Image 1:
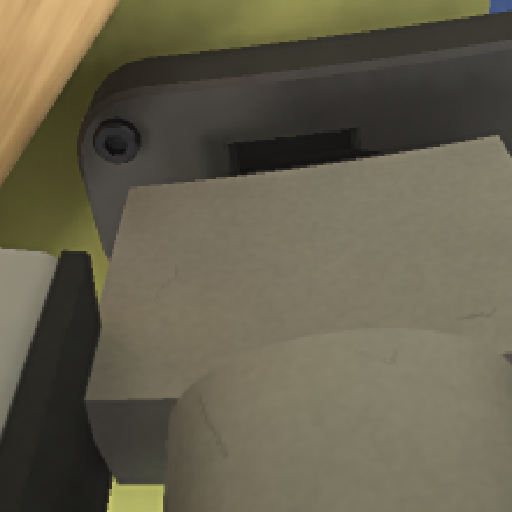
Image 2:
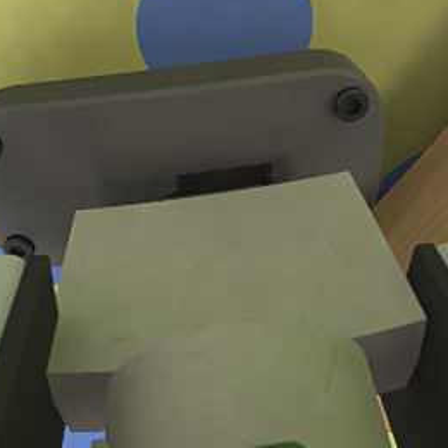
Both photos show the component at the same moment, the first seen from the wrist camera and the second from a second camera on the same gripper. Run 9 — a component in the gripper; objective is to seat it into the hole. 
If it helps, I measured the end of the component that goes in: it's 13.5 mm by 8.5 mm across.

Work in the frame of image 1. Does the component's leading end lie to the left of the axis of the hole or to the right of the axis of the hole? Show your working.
Tip at (316, 172), hole at (296, 172)
Gap along the axis ≈ 0.2 mm
Pushed straight in, it lands at (315, 171)
Its miss has a component of 19.7 px to the right
Scale that way ≈ 9.2 px/mm
Offset = 19.7 / 9.2 = 2.1 mm
=> right
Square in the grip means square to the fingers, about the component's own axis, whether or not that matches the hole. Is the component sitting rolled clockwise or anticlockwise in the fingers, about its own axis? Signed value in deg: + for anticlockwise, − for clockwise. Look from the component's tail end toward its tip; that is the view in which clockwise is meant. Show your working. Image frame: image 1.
Across its tip, its midline runs from (280, 177) to (351, 166)
Square in the fingers, that would run from (279, 172) to (351, 171)
So it's rolled about 9° anticlockwise
=> 9
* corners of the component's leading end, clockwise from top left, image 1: (277, 158), (349, 148), (353, 184), (283, 194)
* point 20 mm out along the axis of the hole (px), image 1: (307, 295)
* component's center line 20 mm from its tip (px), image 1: (331, 296)
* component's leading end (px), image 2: (213, 197)
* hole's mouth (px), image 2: (227, 195)
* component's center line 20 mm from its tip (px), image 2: (225, 292)
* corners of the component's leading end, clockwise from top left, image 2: (184, 187), (238, 179), (241, 206), (189, 213)
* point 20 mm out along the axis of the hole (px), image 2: (243, 290)
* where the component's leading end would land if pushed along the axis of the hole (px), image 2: (213, 196)
